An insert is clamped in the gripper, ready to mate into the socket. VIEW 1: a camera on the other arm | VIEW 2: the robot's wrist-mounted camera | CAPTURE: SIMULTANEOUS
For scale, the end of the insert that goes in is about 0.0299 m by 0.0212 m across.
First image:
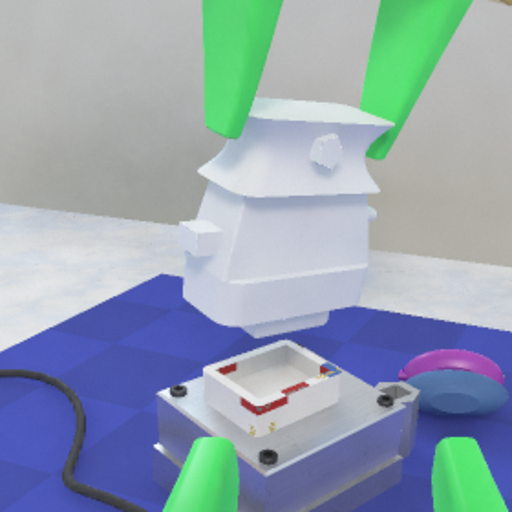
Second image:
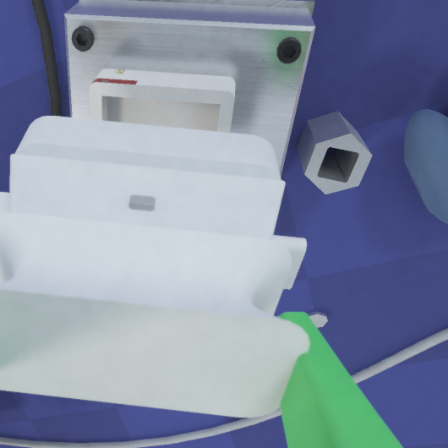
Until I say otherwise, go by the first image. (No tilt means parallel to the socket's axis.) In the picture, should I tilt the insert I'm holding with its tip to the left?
No
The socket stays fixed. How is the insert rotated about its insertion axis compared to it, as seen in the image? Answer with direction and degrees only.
clockwise 3 degrees
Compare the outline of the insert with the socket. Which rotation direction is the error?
Clockwise
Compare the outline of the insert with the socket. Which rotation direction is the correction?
Counterclockwise
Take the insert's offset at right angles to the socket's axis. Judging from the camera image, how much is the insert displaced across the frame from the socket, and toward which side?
1.3 mm toward the left
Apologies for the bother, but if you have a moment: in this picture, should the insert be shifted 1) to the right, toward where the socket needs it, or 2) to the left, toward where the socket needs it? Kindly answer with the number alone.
1
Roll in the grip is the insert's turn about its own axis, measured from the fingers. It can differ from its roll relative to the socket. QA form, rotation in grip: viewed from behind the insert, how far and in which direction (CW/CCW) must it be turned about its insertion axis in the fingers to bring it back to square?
3° CCW
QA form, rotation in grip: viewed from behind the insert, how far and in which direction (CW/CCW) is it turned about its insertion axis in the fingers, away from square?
3° CW
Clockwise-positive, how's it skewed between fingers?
+3°
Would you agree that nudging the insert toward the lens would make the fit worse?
No
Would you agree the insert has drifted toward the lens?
No
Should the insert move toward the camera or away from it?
toward
